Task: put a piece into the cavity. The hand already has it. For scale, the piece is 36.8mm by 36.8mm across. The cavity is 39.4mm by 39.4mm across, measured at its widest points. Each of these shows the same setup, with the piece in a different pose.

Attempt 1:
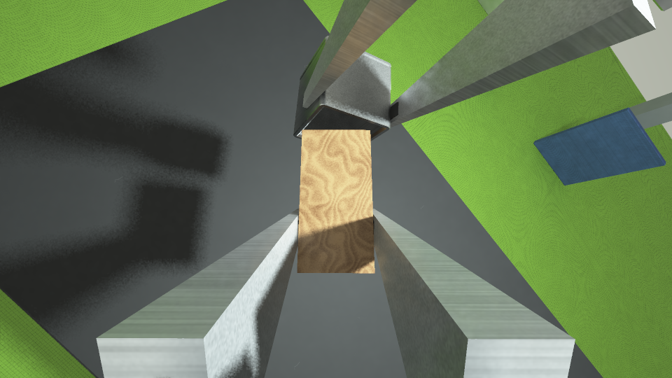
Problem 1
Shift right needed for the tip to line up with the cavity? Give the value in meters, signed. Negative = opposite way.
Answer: 0.0014
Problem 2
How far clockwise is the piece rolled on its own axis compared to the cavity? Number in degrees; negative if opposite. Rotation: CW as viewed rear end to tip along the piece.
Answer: -27.5
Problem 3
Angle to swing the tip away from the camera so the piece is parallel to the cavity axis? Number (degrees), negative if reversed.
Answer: 1.3
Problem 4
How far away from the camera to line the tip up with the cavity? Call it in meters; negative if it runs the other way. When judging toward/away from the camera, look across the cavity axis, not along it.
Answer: 0.0052
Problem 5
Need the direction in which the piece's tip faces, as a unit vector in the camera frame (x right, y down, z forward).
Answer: [0.00, -0.97, 0.25]

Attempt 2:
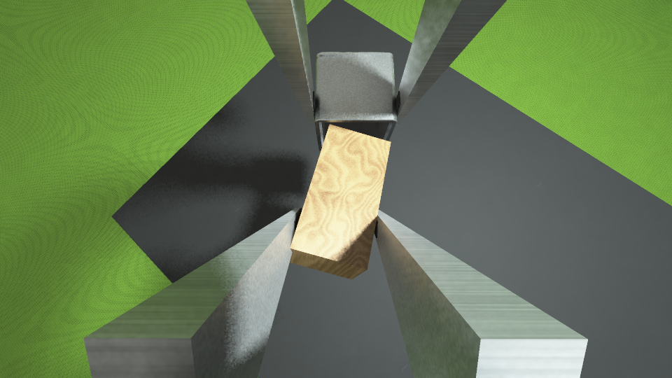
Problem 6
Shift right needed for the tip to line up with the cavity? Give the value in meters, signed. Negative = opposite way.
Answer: 0.0000
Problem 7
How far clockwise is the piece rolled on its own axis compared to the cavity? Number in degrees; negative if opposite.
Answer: 7.1
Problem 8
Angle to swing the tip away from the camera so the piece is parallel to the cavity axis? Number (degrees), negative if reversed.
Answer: -12.8
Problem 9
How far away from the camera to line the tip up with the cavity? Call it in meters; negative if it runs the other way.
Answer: -0.0004
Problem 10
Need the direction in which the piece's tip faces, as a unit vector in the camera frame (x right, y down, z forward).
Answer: [0.23, -0.87, 0.44]

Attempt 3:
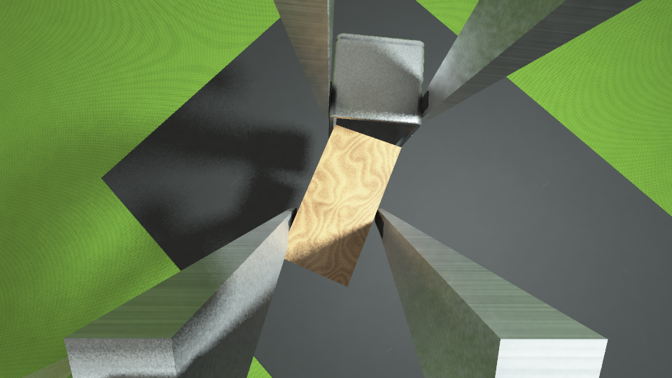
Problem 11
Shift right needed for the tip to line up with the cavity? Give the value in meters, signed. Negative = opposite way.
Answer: 0.0006
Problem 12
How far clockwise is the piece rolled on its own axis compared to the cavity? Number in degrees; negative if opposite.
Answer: -8.0
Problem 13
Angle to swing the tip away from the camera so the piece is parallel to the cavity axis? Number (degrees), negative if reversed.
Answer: -2.3
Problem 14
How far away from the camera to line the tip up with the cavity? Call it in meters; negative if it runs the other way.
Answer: -0.0030
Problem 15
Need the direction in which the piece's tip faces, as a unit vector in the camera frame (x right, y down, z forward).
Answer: [0.38, -0.91, 0.14]

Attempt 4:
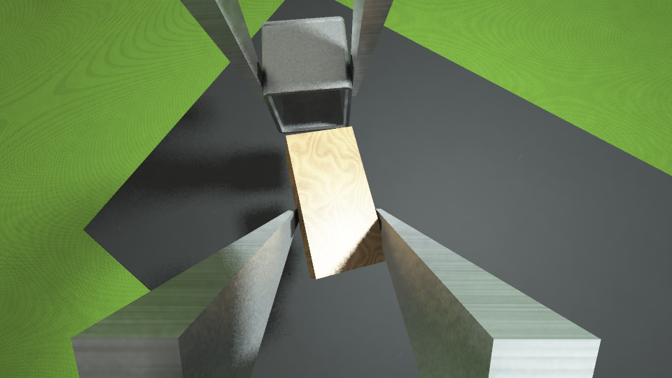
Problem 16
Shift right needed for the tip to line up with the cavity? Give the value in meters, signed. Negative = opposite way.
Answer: -0.0015
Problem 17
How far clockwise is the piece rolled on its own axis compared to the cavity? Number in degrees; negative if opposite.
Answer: 9.5
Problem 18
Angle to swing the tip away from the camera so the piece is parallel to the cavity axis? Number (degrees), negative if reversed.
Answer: -0.5
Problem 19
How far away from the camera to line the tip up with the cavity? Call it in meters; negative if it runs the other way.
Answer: -0.0071
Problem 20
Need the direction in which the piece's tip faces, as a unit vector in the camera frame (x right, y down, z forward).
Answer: [-0.23, -0.94, 0.25]

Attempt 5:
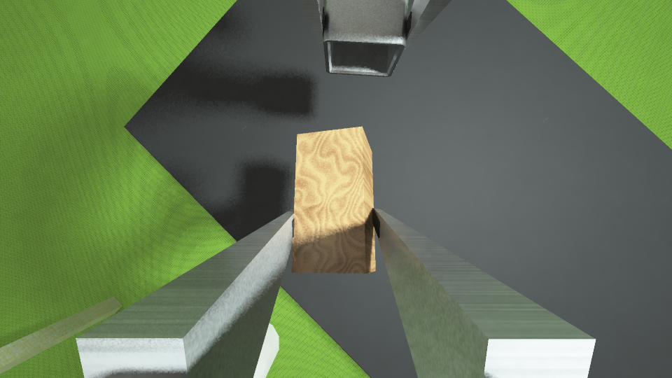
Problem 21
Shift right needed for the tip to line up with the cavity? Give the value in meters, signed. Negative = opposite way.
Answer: 0.0117
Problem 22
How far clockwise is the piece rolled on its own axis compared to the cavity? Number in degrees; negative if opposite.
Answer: -14.9
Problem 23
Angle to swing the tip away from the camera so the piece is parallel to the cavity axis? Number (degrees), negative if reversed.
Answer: -14.9
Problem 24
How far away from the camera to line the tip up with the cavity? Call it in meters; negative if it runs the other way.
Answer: 0.0121
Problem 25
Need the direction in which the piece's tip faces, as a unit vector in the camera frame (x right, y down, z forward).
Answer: [0.00, -0.97, 0.25]

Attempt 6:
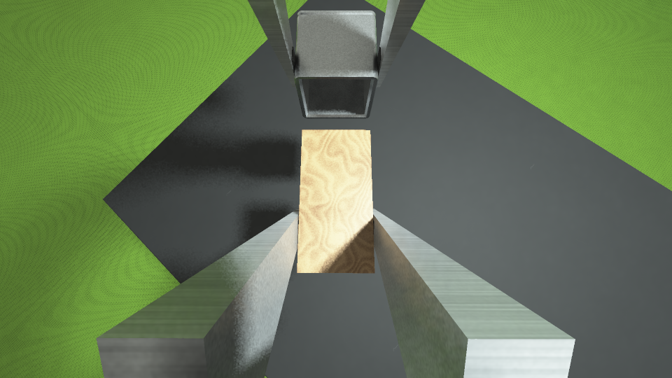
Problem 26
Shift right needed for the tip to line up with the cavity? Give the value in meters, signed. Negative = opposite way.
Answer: 0.0000
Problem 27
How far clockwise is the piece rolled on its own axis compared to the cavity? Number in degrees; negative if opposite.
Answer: 0.0
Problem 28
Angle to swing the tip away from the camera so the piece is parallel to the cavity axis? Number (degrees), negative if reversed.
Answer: 0.0
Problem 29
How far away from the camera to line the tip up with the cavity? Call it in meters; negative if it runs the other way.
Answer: 0.0000
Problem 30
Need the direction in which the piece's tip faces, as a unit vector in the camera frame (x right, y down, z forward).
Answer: [0.00, -0.97, 0.25]

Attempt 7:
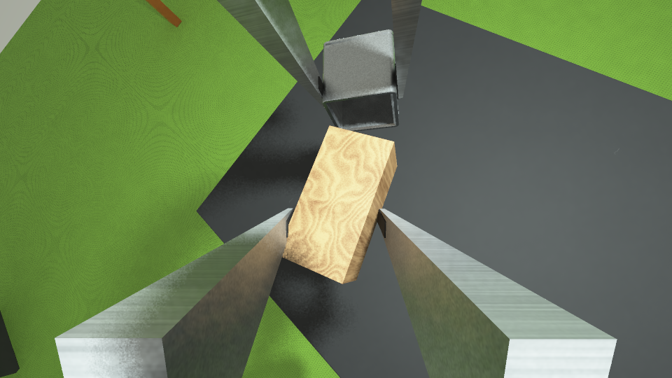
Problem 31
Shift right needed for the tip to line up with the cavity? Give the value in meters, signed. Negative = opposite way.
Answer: -0.0008
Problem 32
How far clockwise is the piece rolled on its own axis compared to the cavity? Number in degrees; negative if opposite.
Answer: 0.1
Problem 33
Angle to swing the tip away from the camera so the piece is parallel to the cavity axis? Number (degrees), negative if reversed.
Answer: 2.2
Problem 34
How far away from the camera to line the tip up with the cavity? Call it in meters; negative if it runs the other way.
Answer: 0.0213
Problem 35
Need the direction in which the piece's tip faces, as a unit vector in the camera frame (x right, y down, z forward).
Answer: [0.36, -0.92, 0.16]

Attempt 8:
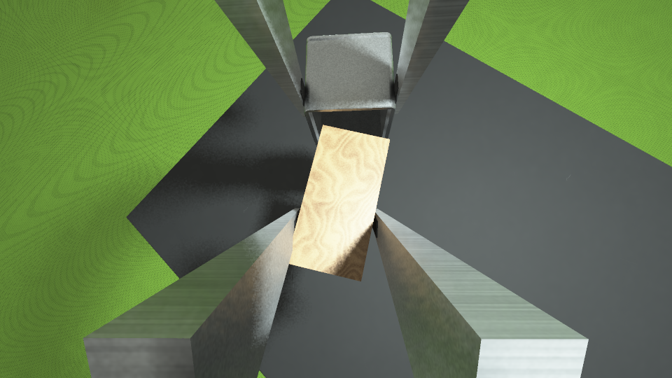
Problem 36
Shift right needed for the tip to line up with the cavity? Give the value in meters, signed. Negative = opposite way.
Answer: -0.0022
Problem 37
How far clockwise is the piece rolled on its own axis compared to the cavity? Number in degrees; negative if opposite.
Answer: 4.1
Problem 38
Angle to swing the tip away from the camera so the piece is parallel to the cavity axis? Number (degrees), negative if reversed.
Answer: 0.3
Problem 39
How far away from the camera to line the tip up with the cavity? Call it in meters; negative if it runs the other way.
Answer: -0.0067
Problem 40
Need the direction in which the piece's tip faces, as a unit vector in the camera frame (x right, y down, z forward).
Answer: [0.23, -0.95, 0.23]
